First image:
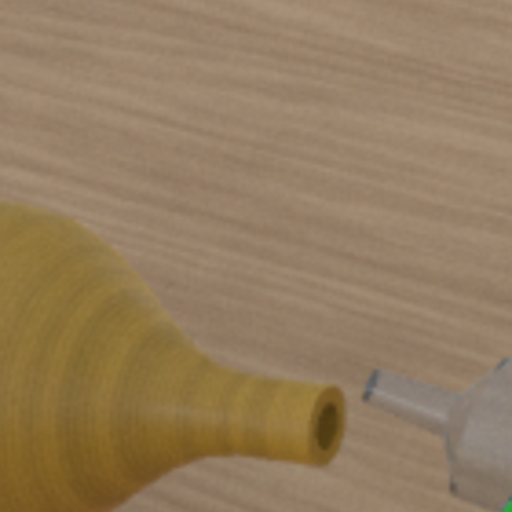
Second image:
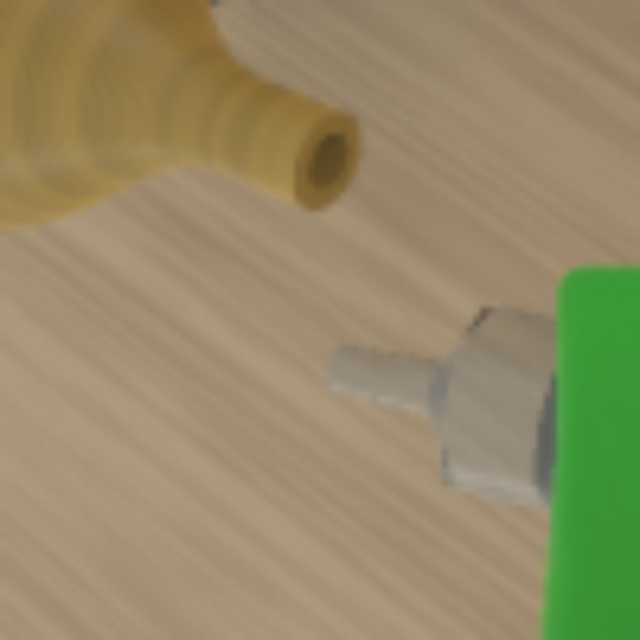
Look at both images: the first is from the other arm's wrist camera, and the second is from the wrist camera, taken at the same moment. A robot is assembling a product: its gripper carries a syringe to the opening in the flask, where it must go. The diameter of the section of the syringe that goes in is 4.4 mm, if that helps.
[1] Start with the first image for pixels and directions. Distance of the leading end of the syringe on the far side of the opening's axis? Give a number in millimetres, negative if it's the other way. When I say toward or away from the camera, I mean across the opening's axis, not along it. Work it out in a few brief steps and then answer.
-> The first image: leading end at (370, 385), opening at (327, 426)
The second image: leading end at (335, 366), opening at (328, 161)
Let g be the gap along the axis, d the offset away from the first image's camera, and s the offset downward in the first image
s ≈ -4.5 mm
In the first image it looks 3.4 mm out along the axis: 0.9 g + 0.43 d = 3.4
In the second image it looks 14.2 mm across the axis (down is positive): -1.0 d - 0.09 s = 14.2
Solving: g = 10.4 mm, d = -13.8 mm
So: -13.8

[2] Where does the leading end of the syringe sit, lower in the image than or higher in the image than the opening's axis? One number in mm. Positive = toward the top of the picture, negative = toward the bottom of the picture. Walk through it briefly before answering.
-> Leading end at (370, 385), opening at (327, 426)
Gap along the axis ≈ 10.4 mm
Pushed straight in, it lands at (272, 373)
Its miss has a component of 45.5 px toward the top of the picture
Scale that way ≈ 10.07 px/mm
Offset = 45.5 / 10.07 = 4.5 mm
So: +4.5

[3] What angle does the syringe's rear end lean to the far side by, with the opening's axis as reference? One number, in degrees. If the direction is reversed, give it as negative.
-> +10
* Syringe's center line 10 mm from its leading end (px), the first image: (467, 421)
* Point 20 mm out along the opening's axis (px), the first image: (509, 450)
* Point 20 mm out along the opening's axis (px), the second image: (528, 247)
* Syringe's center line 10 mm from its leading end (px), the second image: (457, 393)
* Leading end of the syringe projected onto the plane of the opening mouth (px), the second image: (235, 317)
